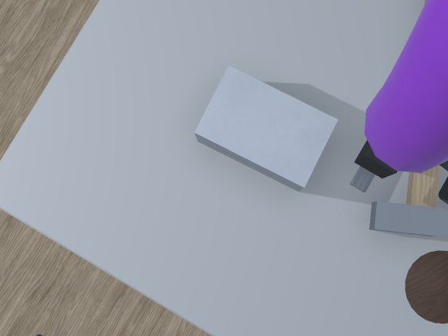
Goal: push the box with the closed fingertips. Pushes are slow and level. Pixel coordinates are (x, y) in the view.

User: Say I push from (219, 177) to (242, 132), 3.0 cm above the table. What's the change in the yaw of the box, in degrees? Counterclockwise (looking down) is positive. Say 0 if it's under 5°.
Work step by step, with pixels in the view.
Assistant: In the view, it goes mostly up.
The center of mass is at (264, 131).
The push's line passes left of the center of mass.
Pushing up, left of the center of mass, turns it clockwise.
Answer: -20
